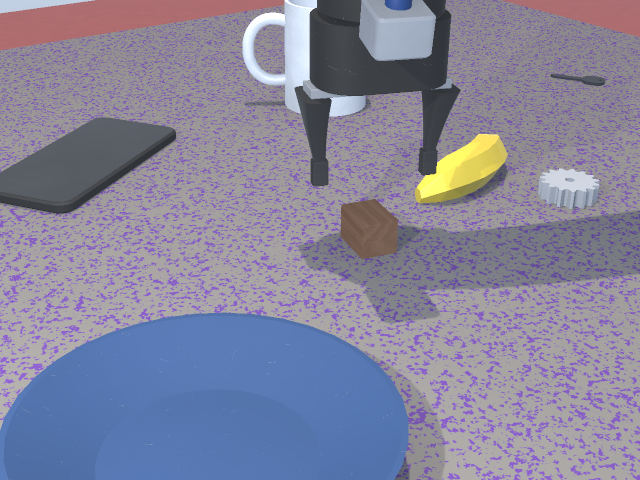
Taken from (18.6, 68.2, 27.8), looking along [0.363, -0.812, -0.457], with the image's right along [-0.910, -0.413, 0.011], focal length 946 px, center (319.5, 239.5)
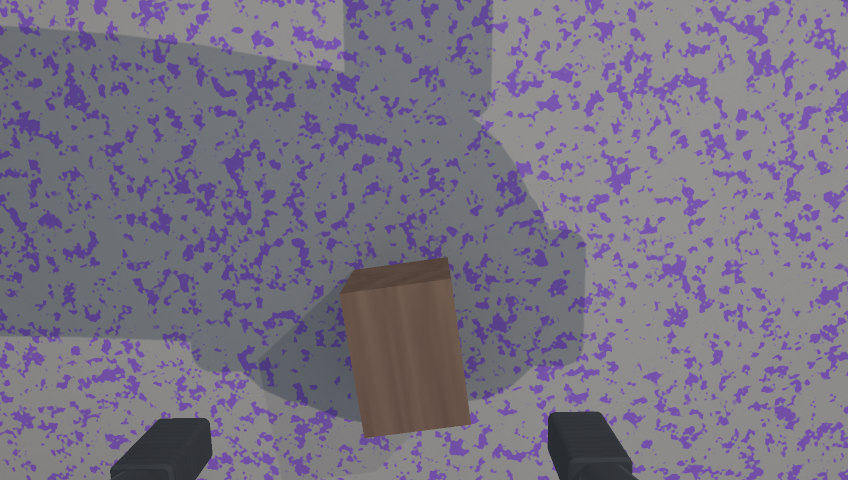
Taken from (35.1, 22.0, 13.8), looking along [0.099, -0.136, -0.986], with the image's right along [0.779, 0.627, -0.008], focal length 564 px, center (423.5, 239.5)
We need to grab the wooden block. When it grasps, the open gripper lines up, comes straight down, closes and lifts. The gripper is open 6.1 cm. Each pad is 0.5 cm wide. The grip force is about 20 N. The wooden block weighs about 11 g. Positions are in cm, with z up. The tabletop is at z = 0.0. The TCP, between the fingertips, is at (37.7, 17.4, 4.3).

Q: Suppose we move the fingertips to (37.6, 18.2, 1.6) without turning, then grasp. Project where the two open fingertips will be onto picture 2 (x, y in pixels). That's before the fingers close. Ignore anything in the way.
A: (276, 348) and (544, 343)

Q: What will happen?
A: It's held firmly, and lifts cleanly.
